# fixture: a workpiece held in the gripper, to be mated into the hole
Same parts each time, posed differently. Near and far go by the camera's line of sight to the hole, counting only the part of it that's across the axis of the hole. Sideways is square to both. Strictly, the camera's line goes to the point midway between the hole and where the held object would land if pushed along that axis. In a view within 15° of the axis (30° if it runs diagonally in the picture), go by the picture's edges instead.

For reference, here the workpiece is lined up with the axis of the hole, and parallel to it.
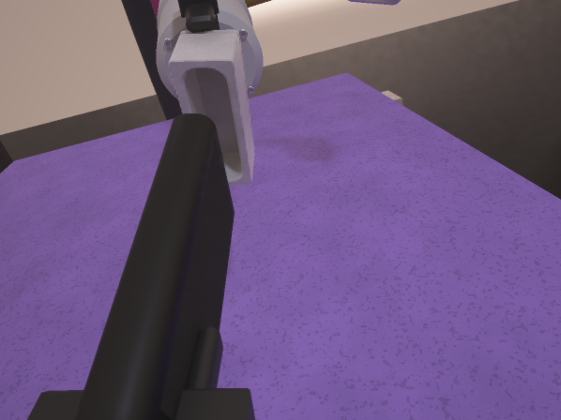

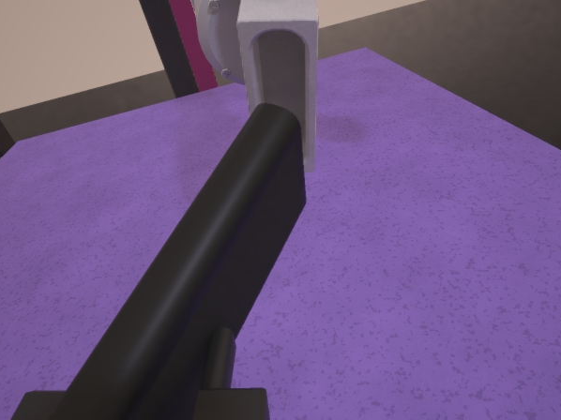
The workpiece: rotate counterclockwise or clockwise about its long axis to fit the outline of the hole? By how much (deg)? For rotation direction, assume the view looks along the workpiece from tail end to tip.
0.0°

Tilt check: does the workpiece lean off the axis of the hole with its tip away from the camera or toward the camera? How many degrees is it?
12.0° toward

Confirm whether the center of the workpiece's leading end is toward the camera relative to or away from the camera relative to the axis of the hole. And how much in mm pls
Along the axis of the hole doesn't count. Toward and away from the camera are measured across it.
8.8 mm away
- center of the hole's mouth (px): [282, 110]

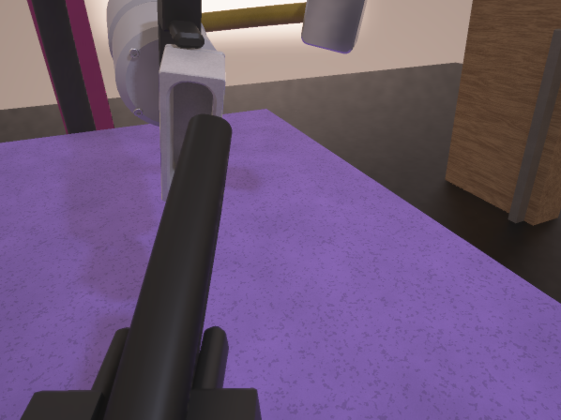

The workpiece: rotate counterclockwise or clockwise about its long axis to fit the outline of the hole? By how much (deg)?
0.4° counterclockwise

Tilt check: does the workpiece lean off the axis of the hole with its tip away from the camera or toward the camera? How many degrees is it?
5.6° toward

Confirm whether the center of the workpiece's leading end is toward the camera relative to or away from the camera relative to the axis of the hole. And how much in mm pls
4.0 mm toward
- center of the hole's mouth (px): [190, 147]

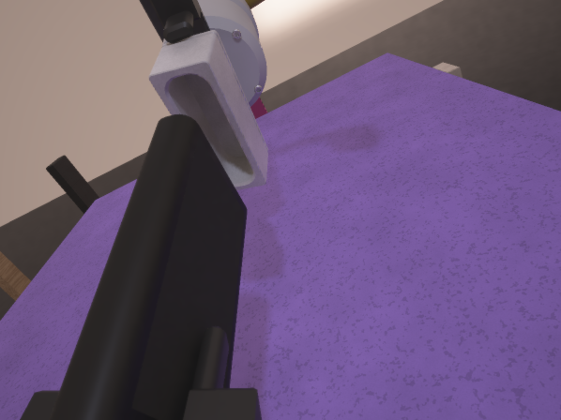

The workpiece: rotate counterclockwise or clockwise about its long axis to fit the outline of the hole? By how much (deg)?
0.0°

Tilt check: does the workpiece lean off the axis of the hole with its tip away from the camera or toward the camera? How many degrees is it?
0.1° toward

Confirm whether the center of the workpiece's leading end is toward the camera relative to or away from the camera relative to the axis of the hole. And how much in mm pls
0.3 mm away
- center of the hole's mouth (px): [214, 137]

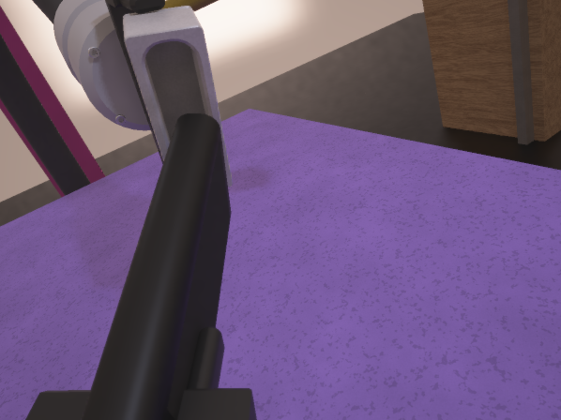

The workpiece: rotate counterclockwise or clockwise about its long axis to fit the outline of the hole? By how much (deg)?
3.6° counterclockwise

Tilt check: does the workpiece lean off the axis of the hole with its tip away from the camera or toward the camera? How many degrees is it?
6.3° toward

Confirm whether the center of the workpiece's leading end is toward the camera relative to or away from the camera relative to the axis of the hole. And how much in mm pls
20.1 mm away
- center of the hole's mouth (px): [187, 124]

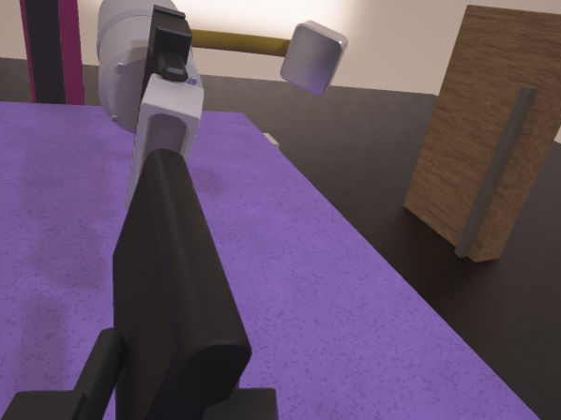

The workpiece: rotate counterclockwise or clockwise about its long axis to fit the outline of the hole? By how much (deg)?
7.7° counterclockwise

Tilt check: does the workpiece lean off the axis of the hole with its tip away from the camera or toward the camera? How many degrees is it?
17.3° away

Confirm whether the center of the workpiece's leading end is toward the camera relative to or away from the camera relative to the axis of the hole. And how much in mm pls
4.3 mm toward
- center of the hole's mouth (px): [158, 167]

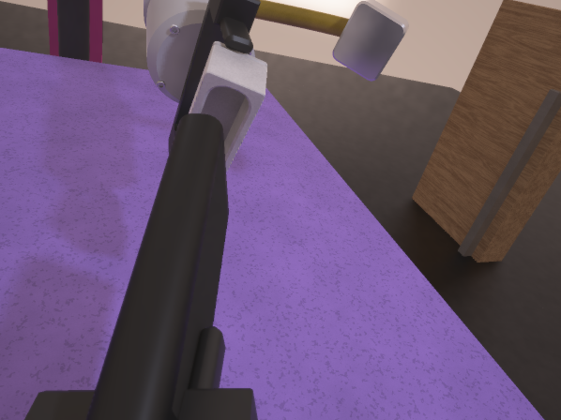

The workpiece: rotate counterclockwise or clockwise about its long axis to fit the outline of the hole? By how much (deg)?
21.5° clockwise

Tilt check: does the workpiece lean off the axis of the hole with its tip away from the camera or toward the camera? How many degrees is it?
0.0°

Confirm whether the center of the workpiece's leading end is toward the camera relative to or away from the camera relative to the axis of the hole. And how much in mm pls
6.1 mm toward
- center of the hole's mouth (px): [210, 143]
